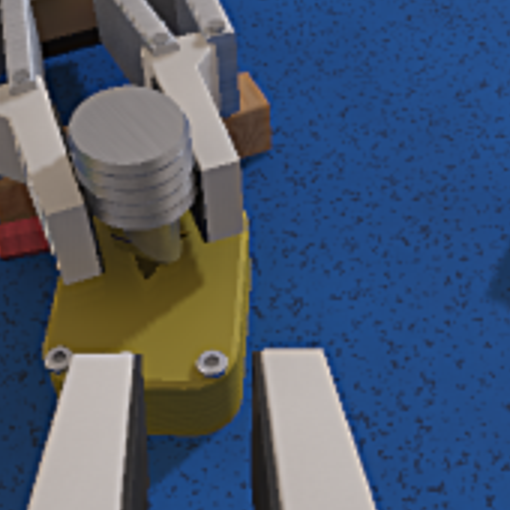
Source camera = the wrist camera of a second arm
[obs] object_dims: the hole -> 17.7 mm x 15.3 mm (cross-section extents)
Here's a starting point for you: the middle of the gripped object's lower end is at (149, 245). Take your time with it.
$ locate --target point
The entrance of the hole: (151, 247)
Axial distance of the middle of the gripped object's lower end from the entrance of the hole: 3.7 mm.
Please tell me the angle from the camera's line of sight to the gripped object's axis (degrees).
43

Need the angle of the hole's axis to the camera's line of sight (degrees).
43

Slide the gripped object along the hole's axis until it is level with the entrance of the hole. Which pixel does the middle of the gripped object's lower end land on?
(151, 255)

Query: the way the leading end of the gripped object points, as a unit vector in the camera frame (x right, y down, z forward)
[0.09, 0.58, 0.81]

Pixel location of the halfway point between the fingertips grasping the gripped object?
(149, 224)

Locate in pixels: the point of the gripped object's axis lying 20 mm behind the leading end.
(138, 187)

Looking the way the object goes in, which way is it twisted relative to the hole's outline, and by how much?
Counterclockwise, 38°
